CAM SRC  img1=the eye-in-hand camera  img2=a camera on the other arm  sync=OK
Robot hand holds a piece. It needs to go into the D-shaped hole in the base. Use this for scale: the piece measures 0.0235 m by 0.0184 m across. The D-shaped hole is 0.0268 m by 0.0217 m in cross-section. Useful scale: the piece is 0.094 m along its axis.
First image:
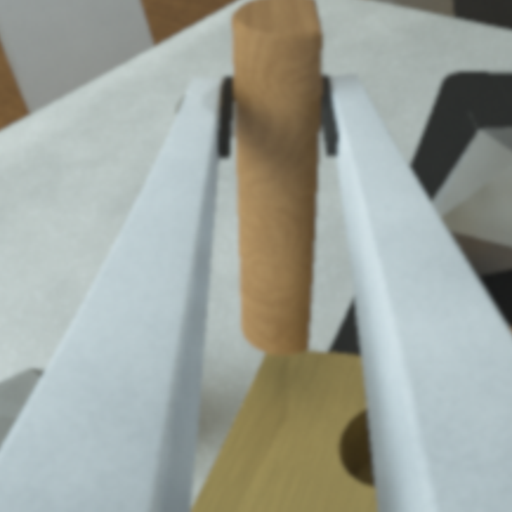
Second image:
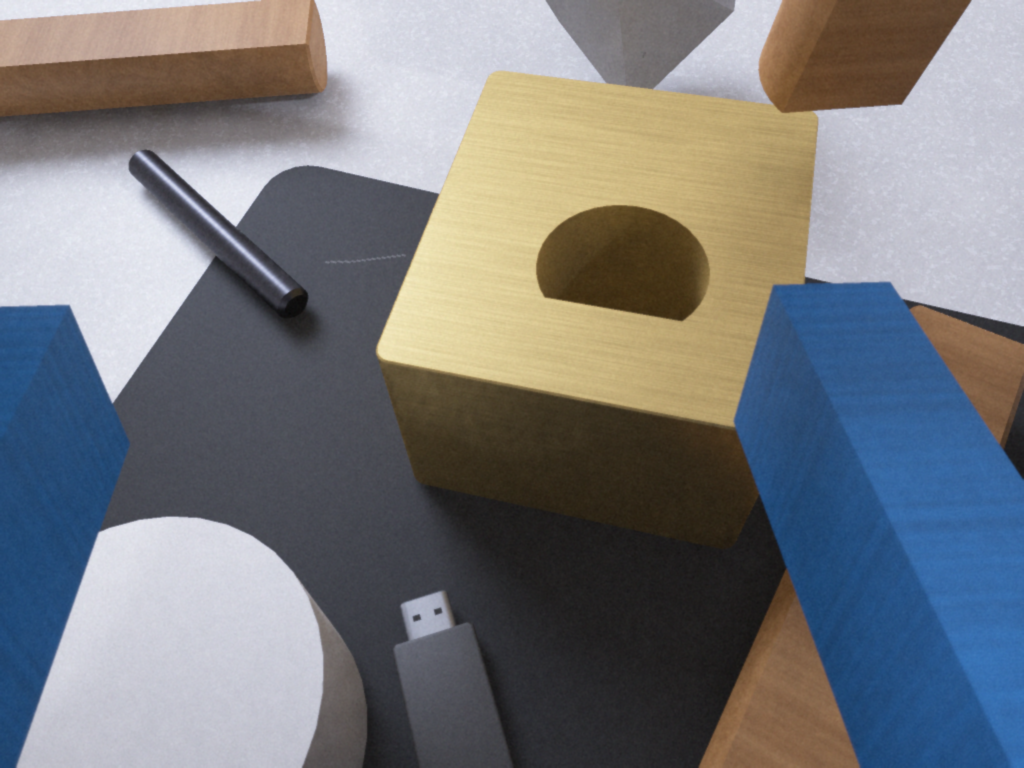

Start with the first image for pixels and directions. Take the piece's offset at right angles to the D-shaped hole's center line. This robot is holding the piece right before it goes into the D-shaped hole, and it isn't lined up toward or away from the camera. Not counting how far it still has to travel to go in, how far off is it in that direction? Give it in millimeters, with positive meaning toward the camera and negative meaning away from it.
-39.4 mm
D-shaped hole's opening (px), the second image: (622, 267)
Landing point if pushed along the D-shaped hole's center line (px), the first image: (290, 349)
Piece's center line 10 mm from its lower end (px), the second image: (855, 30)
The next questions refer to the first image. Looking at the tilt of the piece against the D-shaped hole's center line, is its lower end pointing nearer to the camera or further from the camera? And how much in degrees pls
Nearer, 1 degree
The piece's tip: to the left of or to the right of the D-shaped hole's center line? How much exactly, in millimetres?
Left, 20.7 mm
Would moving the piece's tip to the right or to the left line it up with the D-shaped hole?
Right
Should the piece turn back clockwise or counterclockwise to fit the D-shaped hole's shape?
clockwise
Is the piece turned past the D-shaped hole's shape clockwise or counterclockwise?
counterclockwise
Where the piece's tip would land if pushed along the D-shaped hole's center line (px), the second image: (811, 135)
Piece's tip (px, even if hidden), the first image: (283, 325)
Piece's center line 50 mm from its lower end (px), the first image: (286, 185)
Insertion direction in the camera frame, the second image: [0.05, 0.54, 0.84]
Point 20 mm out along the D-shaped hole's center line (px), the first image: (386, 404)
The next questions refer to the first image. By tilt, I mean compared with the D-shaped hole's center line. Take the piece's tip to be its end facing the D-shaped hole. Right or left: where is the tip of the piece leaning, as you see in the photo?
left
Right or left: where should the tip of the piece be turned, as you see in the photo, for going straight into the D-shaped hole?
right
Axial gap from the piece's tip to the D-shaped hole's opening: 11.5 mm
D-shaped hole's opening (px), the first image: (391, 443)
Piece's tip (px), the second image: (830, 78)
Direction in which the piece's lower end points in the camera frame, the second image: [-0.02, 0.37, 0.93]
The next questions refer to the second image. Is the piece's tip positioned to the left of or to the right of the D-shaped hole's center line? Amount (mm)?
Right, 24.5 mm
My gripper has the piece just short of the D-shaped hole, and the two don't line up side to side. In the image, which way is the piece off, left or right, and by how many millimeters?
Right, 24.5 mm
